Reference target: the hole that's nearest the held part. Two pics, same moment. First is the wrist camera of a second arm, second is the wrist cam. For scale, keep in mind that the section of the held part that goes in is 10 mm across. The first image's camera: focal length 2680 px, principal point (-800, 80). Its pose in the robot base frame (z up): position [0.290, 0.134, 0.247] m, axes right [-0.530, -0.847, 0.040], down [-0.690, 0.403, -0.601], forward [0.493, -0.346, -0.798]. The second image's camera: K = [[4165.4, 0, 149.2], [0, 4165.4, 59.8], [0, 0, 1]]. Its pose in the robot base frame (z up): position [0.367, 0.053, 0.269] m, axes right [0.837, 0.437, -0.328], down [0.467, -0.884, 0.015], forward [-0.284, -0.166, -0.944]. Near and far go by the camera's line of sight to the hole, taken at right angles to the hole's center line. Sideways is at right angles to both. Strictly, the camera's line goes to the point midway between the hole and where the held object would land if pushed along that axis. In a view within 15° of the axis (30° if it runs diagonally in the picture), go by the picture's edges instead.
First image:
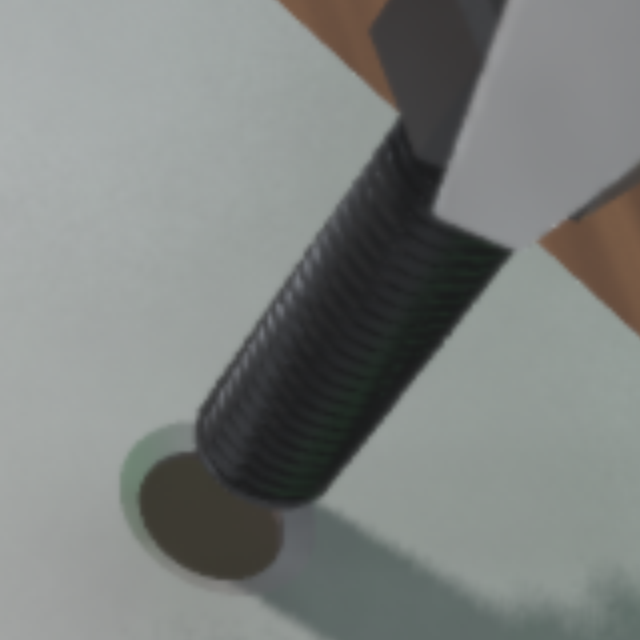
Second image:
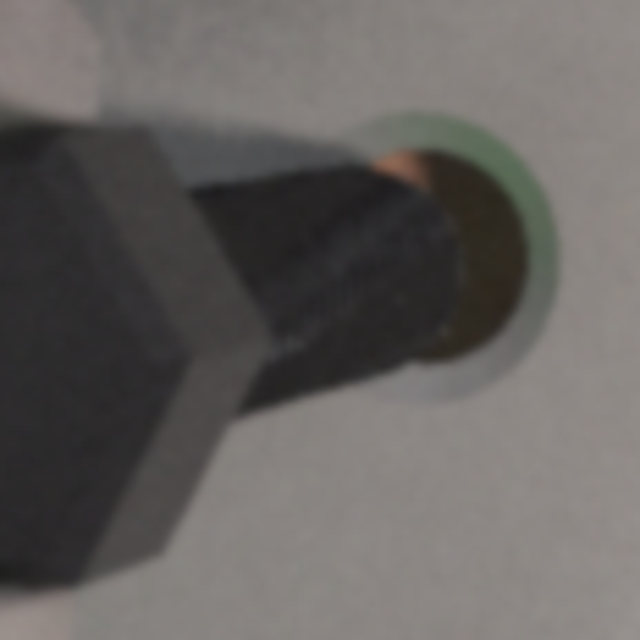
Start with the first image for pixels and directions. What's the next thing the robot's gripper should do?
It's lined up and straight, so push it straight in.
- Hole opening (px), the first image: (217, 506)
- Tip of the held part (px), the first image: (261, 450)
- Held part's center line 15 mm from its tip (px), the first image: (344, 337)
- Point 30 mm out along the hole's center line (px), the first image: (379, 282)
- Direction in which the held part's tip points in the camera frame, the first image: [-0.04, 0.60, 0.80]
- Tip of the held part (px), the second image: (363, 269)
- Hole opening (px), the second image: (417, 258)
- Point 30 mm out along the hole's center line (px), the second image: (221, 302)
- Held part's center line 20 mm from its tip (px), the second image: (227, 300)
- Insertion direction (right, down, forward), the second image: [0.33, -0.02, 0.94]
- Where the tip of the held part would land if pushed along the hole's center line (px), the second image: (412, 258)
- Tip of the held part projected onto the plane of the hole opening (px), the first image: (219, 508)
